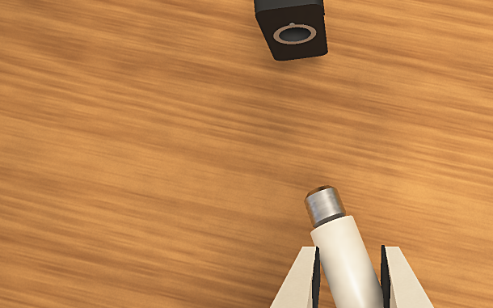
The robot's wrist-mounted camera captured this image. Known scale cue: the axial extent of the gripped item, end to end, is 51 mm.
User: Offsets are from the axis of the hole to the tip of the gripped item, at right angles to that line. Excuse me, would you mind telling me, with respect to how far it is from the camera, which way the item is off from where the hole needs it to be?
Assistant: Too near the camera
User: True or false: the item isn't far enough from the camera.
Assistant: True
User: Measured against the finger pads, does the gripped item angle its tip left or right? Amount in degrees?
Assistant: left, 22°
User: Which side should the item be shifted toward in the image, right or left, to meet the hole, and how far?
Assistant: Left, 2 mm
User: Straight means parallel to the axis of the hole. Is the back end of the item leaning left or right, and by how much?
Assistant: Right, 13°
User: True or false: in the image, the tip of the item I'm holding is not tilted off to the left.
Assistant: False
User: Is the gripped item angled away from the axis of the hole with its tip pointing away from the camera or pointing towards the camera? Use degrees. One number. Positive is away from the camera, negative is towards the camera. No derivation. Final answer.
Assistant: 10
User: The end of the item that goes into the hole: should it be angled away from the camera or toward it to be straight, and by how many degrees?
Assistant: Toward the camera, 10°
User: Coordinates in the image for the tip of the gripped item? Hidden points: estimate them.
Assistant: (318, 190)
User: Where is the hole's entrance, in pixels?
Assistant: (295, 34)
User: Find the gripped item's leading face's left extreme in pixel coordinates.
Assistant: (307, 195)
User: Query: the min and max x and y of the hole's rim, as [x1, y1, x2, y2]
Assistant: [278, 27, 311, 41]
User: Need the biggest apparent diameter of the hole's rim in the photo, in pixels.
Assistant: 32 px
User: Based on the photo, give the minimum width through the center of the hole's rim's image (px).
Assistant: 14 px
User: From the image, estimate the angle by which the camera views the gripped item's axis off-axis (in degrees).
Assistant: 75°
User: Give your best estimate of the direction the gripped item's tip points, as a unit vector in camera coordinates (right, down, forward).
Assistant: [-0.37, -0.85, 0.38]
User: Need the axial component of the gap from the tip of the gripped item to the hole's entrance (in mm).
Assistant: 69 mm
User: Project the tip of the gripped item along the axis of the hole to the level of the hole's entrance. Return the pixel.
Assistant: (298, 28)
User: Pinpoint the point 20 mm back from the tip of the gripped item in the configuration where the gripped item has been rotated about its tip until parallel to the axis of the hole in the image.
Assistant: (325, 244)
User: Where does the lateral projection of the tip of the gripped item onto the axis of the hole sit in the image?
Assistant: (313, 192)
